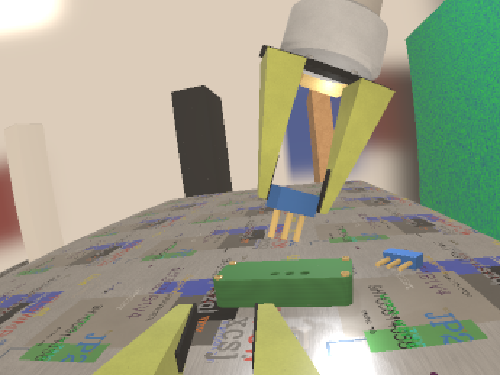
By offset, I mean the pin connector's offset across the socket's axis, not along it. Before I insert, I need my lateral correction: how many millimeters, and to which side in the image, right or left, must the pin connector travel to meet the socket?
2 mm, right

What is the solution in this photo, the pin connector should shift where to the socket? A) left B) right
B

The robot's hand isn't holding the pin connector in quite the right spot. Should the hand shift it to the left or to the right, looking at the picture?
It should shift it to the right.

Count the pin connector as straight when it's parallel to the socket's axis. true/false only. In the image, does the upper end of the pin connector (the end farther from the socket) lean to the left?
false

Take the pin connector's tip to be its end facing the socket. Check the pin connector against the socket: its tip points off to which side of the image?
Left

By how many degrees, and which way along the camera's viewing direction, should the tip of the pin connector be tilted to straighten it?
4.8° away from the camera

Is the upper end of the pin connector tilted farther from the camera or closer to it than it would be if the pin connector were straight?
farther
